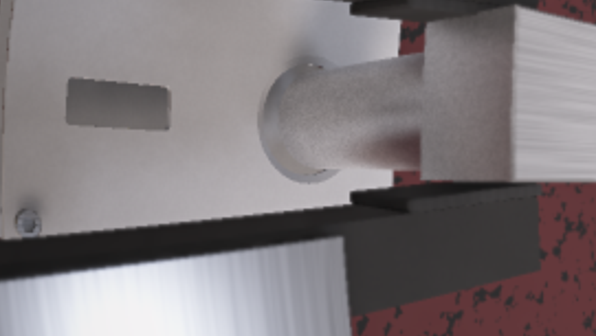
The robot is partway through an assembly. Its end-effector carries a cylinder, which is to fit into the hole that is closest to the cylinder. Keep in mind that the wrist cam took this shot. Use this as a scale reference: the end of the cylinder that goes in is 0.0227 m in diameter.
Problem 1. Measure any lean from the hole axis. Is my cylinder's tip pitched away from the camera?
Yes.
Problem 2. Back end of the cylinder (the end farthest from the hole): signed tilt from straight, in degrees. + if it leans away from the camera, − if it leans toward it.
-4°
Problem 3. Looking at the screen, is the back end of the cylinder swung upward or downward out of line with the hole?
upward
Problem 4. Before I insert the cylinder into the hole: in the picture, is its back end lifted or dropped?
Lifted
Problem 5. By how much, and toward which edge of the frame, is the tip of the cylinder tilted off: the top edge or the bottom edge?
3° toward the bottom edge
